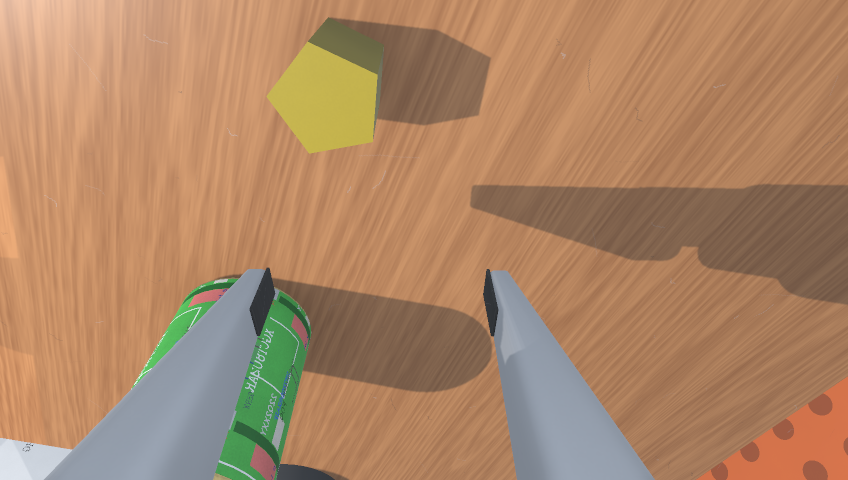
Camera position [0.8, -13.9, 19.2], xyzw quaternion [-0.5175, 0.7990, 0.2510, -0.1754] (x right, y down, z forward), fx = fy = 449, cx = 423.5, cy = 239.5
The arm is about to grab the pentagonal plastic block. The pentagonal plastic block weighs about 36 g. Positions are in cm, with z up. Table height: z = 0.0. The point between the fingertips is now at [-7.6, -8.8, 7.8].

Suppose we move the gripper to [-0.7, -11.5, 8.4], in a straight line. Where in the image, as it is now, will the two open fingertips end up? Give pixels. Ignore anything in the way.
[187, 41] and [500, 48]

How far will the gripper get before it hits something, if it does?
All the way

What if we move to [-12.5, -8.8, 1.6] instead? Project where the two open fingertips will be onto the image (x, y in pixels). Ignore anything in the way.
[361, 266] and [500, 267]

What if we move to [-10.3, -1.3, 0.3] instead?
[219, 267] and [351, 268]

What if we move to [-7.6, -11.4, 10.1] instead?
[330, 305] and [581, 306]
